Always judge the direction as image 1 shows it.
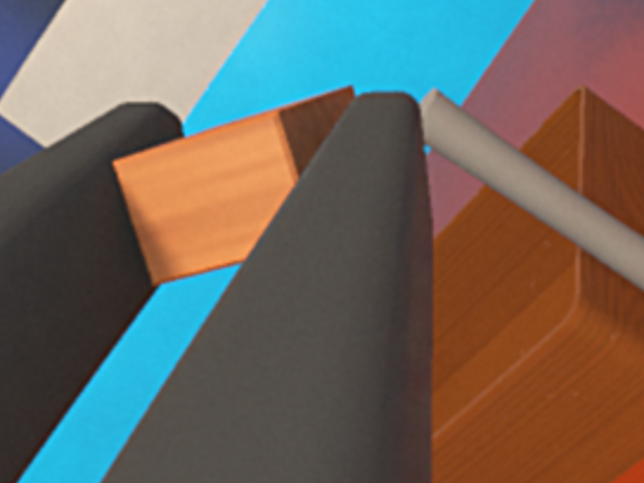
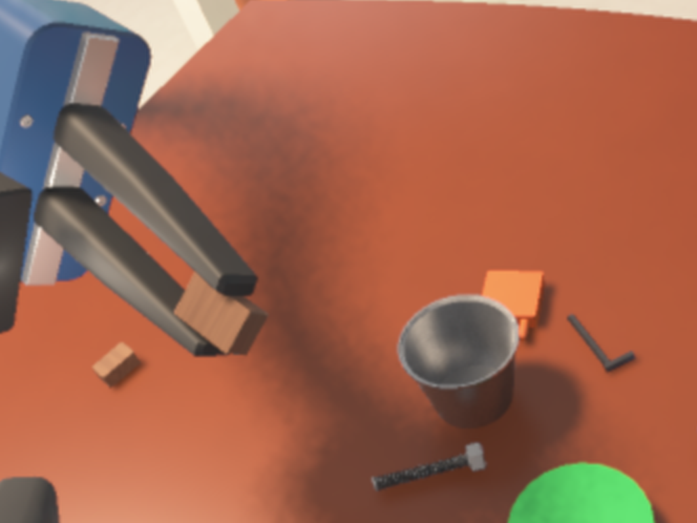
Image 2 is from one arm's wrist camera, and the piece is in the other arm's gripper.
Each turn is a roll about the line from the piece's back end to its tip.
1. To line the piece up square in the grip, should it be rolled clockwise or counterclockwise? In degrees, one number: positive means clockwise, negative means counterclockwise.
14
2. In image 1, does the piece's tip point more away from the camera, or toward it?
away
